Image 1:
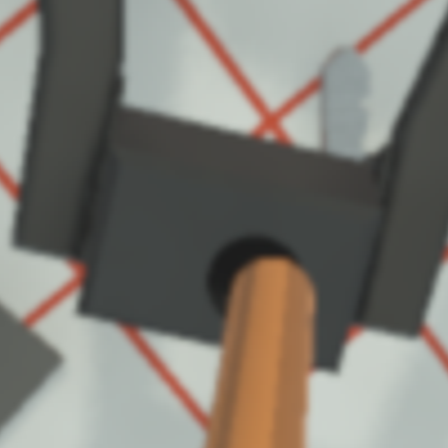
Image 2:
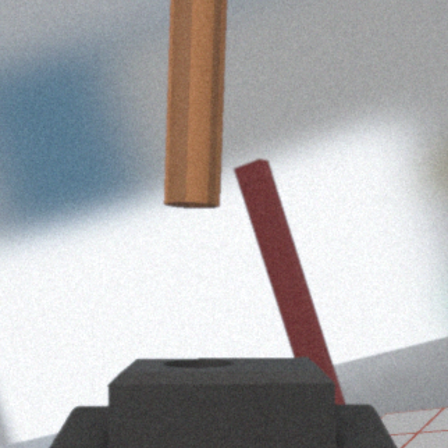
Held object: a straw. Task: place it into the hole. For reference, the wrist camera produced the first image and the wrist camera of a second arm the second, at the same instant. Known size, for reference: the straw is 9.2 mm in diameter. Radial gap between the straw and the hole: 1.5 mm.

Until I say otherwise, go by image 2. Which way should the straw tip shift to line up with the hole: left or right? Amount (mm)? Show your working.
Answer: Tip at [192, 205], hole at [198, 363]
Gap along the axis ≈ 26.3 mm
Pushed straight in, it lands at [193, 367]
Its miss has a component of 5.3 px left
Scale that way ≈ 5.99 px/mm
Offset = 5.3 / 5.99 = 0.9 mm
=> Right, 0.9 mm
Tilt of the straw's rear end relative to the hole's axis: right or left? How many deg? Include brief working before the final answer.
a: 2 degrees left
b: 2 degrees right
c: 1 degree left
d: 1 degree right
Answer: Tip at [192, 205]
30 mm back along its center line: [198, 18]
If it were straight, that would be at [190, 17]
The difference has a component of 8.1 px right
At about 6.24 px/mm, that's 8.1 / 6.24 = 1.3 mm
Its rear end leans asin(1.3 / 30) = 2° that way, so its tip points left
=> b
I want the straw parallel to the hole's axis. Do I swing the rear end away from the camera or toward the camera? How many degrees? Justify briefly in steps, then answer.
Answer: If it were straight, the straw would be seen about 97° from end-on
It's seen about 97° from end-on
Its rear end leans 97 - 97 = 0°
=> 0 degrees
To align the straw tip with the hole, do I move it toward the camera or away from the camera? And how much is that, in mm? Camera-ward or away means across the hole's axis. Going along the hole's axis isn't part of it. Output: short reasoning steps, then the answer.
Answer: Image 2: tip at [192, 205], hole at [198, 363]
Image 1: tip at [272, 298], hole at [254, 282]
Let g be the gap along the axis, d the offset away from image 2's camera, and s the offset to the right in image 2
s ≈ -0.9 mm
In image 2 it looks 25.4 mm out along the axis: 0.99 g + 0.12 d = 25.4
In image 1 it looks 1.9 mm out along the axis: 0.25 g + 0.95 d - 0.2 s = 1.9
Solving: g = 26.3 mm, d = -5.1 mm
=> Away, 5.1 mm
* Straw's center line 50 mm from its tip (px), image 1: [256, 438]
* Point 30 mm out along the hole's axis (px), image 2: [197, 186]
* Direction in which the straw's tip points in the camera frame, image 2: [-0.03, 1.00, 0.03]
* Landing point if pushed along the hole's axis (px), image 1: [269, 244]
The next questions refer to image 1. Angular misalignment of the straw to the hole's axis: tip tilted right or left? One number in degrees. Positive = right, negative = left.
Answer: 3
